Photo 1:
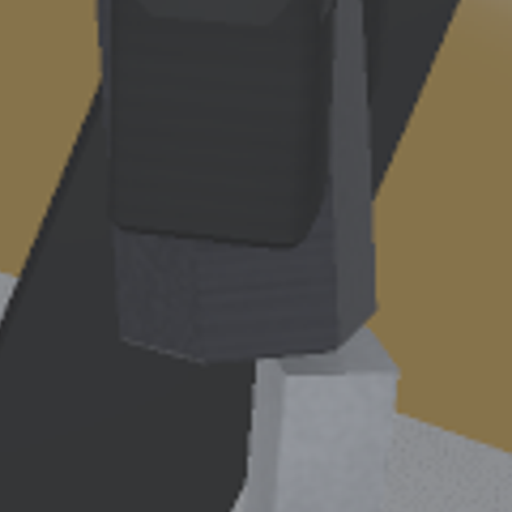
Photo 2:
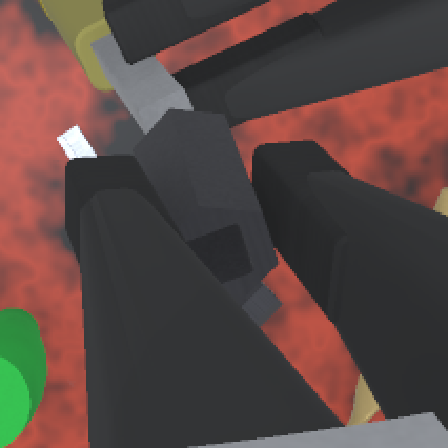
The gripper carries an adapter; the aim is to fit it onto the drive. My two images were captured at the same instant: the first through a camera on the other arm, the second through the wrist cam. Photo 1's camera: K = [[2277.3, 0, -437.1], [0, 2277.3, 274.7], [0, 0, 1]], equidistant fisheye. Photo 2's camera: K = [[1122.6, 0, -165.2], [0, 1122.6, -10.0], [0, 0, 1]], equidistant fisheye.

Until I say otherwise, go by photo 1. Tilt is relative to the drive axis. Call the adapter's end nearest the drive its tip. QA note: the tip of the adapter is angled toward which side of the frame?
Right
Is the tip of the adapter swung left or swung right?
It's swung right.
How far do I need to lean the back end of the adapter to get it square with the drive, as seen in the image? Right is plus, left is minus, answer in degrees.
7°
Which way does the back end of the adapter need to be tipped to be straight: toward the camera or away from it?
The back end needs to be tipped toward the camera.
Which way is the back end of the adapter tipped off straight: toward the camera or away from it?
The back end is tipped away from the camera.
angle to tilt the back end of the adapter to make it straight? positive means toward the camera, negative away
+7°
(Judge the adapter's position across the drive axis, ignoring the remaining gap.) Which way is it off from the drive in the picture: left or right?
Left
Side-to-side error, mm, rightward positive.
-4.3 mm
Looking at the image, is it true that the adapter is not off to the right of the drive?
Yes
